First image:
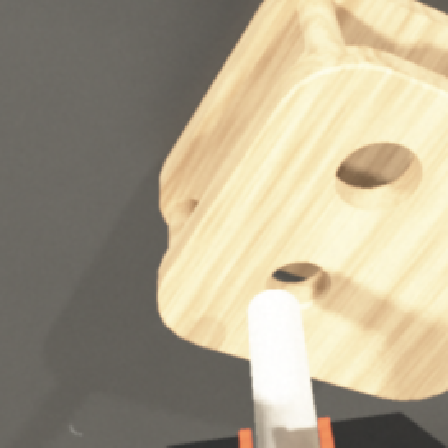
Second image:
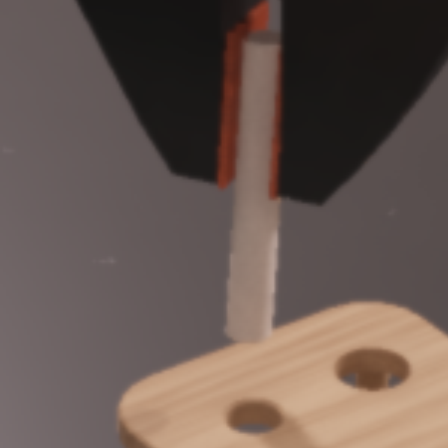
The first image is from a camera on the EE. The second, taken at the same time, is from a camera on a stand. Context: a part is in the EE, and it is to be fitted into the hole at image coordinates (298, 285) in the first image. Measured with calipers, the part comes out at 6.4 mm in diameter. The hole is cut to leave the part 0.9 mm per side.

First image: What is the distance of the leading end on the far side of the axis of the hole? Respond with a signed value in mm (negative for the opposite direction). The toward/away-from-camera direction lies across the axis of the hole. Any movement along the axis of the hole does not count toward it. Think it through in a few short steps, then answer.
The first image: leading end at [273, 308], hole at [298, 285]
The second image: leading end at [248, 334], hole at [253, 415]
Let g be the gap along the axis, d the offset away from the first image's camera, and s the offset to the right in the first image
s ≈ -3.5 mm
In the first image it looks 2.1 mm out along the axis: 0.75 g + 0.66 d + 0.01 s = 2.1
In the second image it looks 11.5 mm out along the axis: 0.83 g - 0.53 d - 0.19 s = 11.5
Solving: g = 8.8 mm, d = -6.7 mm
So: -6.7
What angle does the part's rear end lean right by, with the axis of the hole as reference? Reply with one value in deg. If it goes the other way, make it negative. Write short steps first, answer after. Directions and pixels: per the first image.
Leading end at [273, 308]
10 mm back along its center line: [280, 374]
If it were straight, that would be at [282, 381]
The difference has a component of 0.5 px left
At about 8.87 px/mm, that's 0.5 / 8.87 = 0.1 mm
Its rear end leans asin(0.1 / 10) = 1° that way, so its leading end points right
So: -1
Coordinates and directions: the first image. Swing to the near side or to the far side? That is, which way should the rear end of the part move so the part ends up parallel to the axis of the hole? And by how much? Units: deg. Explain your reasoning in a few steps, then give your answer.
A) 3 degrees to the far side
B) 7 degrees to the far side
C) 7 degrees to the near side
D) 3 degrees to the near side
If it were straight, the part would be seen about 50° from end-on
It's seen about 43° from end-on
Its rear end leans 50 - 43 = 7° to the near side, so its leading end points to the far side
So: B
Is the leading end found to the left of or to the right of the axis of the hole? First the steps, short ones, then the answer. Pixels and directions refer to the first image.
Leading end at [273, 308], hole at [298, 285]
Gap along the axis ≈ 8.8 mm
Pushed straight in, it lands at [267, 254]
Its miss has a component of 26.5 px left
Scale that way ≈ 7.48 px/mm
Offset = 26.5 / 7.48 = 3.5 mm
So: Left
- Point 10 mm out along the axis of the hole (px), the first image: [307, 349]
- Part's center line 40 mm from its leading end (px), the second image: [265, 76]
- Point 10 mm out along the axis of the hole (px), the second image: [255, 356]
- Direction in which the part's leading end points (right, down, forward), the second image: [-0.12, 0.94, 0.33]
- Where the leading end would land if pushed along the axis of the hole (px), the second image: [247, 386]
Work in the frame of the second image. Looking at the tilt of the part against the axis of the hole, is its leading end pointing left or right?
Left
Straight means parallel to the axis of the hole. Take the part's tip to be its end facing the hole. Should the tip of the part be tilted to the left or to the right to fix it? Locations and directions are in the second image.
The tip should be tilted to the right.
